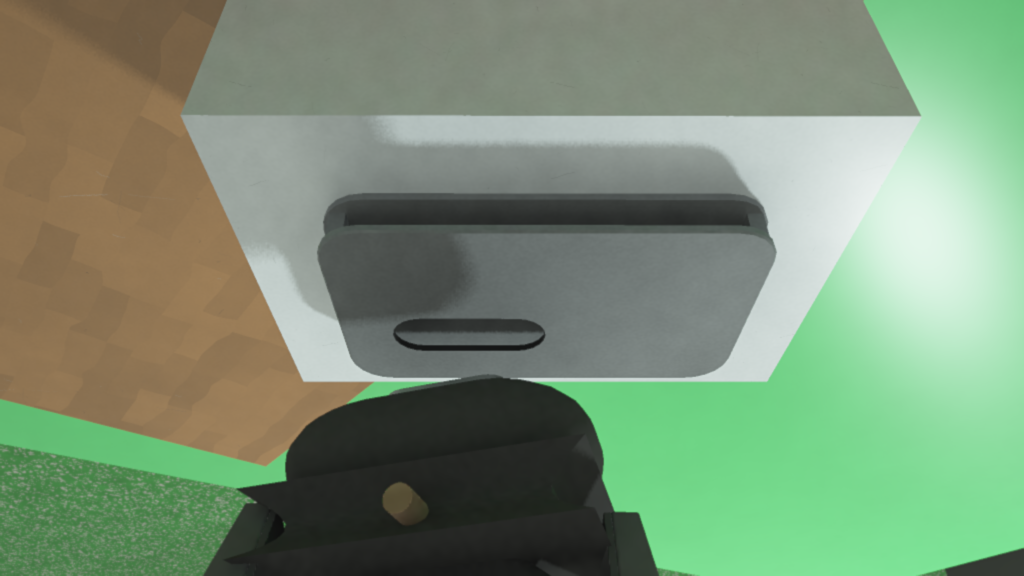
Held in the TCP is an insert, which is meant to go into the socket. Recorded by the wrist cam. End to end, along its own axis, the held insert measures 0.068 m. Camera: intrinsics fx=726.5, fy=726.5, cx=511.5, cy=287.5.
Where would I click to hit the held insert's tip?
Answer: [447, 392]
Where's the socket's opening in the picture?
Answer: [469, 335]
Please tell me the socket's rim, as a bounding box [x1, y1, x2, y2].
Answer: [393, 318, 544, 351]
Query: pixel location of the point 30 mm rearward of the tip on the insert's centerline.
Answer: [448, 542]
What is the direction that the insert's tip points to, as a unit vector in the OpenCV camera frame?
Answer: [-0.06, -0.80, 0.60]
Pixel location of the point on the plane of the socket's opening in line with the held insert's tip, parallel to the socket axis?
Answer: [450, 345]
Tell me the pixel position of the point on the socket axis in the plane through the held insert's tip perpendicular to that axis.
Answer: [467, 383]
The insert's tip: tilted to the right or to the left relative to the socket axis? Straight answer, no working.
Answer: Left
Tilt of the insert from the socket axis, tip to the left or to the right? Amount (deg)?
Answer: Left, 3 degrees
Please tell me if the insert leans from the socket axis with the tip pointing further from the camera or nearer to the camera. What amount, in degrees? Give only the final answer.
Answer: Further, 1 degree
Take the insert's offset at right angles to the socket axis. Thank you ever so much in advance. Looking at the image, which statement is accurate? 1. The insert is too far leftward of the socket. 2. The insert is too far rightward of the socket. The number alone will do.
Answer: 1
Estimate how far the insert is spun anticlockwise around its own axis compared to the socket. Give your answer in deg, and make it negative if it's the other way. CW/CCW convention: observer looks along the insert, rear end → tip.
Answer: 14
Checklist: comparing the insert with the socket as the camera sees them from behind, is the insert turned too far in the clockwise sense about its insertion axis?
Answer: No
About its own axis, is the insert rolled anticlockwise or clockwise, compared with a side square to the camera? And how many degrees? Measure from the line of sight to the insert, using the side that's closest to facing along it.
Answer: Anticlockwise, 18 degrees
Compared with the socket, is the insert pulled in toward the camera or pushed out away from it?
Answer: Pushed out
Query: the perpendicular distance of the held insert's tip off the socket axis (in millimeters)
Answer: 5.7 mm
